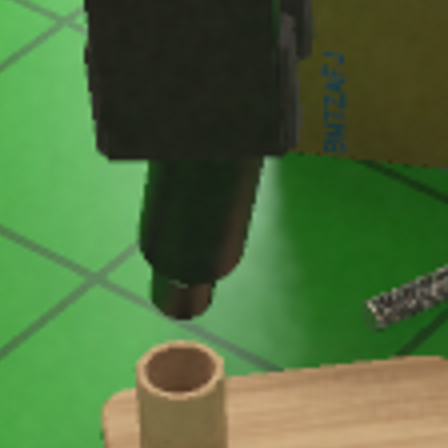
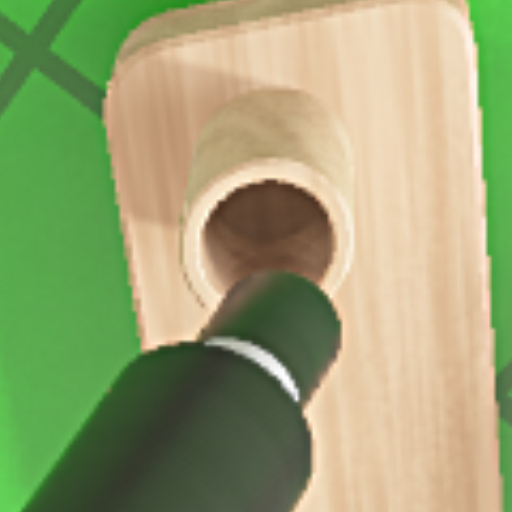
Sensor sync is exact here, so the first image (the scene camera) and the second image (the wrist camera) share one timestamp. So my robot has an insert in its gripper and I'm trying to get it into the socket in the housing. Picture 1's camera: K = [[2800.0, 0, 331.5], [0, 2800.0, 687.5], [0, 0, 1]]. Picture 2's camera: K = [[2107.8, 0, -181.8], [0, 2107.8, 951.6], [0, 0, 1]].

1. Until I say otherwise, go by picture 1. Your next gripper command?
Swing the insert's back end 7° left and 19° away from the camera, pivoting on its tip. Move the insert 0.9 mm left and 1.6 mm towards the camera. Then push it straight in.
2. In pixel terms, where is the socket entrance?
(179, 369)
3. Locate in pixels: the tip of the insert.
(181, 293)
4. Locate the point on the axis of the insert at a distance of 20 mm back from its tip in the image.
(194, 223)
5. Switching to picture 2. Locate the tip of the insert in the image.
(282, 325)
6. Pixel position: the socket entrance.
(265, 247)
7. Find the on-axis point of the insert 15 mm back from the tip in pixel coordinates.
(211, 433)
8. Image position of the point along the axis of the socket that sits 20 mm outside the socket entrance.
(258, 347)
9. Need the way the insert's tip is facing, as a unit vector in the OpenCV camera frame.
[0.47, -0.69, 0.55]
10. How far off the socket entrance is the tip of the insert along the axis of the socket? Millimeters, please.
14.0 mm
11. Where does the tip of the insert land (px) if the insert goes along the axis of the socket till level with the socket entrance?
(285, 256)
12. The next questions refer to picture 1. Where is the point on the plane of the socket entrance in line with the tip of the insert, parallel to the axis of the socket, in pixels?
(185, 362)
